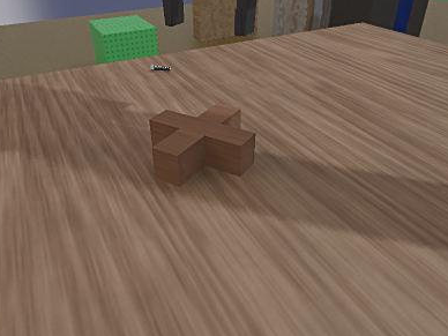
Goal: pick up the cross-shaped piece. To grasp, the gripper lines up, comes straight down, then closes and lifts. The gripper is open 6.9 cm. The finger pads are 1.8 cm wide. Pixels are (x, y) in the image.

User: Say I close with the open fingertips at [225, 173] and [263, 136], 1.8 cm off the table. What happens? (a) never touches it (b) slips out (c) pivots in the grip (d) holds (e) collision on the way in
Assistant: d
